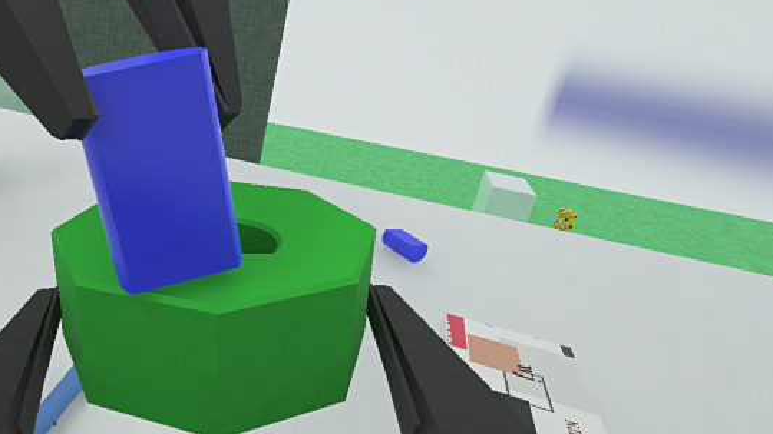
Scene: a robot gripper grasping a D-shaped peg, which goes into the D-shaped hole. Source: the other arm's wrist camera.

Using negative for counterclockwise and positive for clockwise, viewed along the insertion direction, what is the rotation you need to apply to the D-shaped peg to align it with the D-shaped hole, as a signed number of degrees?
+12°
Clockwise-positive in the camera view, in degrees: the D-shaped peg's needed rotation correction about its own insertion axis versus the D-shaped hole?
12°
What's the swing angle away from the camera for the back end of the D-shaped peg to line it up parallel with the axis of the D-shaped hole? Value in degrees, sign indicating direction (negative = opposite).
0
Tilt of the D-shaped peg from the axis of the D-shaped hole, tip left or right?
Right
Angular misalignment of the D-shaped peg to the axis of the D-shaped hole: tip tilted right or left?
Right
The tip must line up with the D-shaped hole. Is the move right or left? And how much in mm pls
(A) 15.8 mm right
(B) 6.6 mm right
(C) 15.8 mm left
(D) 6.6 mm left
B
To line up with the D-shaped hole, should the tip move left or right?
Right
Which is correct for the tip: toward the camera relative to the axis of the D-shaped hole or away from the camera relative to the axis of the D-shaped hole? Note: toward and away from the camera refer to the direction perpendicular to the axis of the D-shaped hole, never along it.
Toward
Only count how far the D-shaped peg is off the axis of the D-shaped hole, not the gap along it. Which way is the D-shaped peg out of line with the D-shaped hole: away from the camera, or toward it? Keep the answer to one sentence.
It is out of line toward the camera.
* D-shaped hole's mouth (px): [221, 238]
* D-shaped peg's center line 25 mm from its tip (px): [143, 95]
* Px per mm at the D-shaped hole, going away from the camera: 2.3
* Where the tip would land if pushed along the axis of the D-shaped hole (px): [180, 276]
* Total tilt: 10 deg
